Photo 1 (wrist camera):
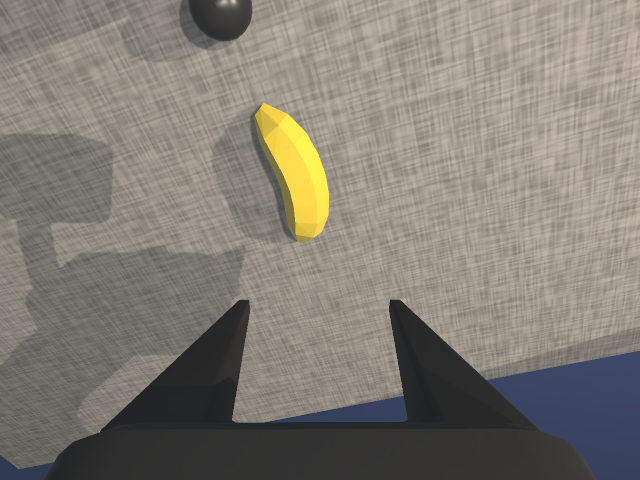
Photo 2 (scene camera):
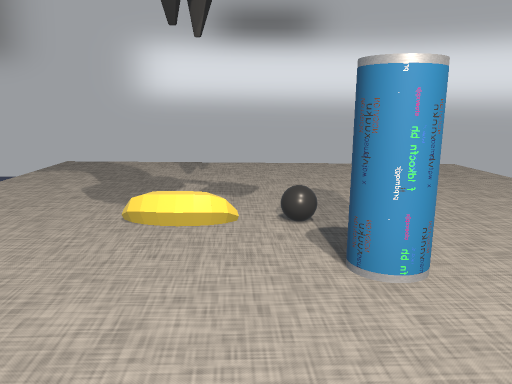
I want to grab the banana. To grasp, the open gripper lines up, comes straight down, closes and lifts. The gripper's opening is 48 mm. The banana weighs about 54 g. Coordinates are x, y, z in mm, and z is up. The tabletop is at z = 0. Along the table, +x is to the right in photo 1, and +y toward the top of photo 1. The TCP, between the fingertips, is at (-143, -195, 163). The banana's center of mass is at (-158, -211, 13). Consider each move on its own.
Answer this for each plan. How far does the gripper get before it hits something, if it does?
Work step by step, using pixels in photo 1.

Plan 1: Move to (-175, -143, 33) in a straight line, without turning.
Path of the gripper's tip: (319, 304) to (263, 80)
Height above the table: 163 mm to 33 mm
Nothing is in the way.
Answer: All the way

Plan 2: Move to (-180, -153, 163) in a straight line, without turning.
Path of the gripper's tip: (319, 304) to (191, 192)
Height above the table: 163 mm to 163 mm
Nothing is in the way.
Answer: All the way

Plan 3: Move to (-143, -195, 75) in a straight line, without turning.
Path of the gripper's tip: (319, 304) to (319, 196)
Height above the table: 163 mm to 75 mm
Nothing is in the way.
Answer: All the way
